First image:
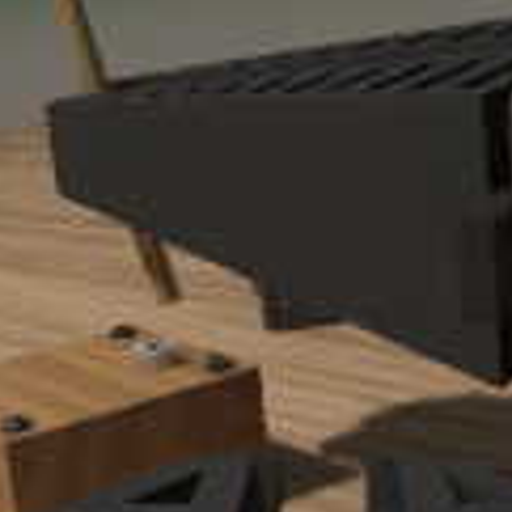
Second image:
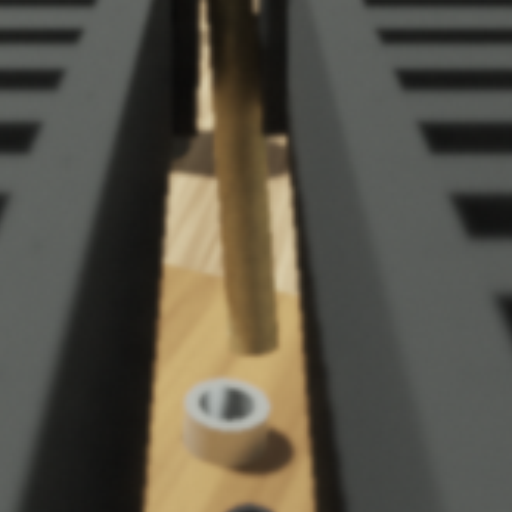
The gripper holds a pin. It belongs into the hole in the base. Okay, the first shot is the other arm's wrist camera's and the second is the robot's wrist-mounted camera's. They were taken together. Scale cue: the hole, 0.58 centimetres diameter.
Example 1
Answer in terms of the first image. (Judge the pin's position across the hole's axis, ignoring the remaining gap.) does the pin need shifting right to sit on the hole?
no

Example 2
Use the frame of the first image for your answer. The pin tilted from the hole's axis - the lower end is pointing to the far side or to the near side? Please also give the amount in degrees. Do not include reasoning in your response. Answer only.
0°

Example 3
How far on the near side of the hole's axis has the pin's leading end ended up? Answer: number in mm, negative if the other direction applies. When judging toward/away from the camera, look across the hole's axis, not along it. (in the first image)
1.0

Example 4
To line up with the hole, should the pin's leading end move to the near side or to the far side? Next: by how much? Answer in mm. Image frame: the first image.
1.0 mm to the far side

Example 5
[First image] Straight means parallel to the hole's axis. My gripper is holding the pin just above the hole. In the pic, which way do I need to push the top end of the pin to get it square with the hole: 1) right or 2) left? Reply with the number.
1

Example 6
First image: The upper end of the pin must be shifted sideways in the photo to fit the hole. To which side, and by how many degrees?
Right, 12°
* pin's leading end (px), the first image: (169, 301)
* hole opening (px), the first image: (153, 346)
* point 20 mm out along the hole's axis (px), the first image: (140, 246)
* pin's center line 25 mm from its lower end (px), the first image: (128, 181)
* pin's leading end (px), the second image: (254, 346)
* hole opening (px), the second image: (227, 403)
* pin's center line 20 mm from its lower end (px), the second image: (239, 141)
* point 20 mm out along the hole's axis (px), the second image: (240, 217)
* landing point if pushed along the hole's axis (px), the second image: (248, 428)
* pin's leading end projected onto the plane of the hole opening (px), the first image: (175, 344)

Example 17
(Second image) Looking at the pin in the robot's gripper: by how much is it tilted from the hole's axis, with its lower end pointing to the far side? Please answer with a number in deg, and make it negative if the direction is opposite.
-8

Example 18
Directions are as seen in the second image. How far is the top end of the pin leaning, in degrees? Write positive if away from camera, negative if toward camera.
+8°
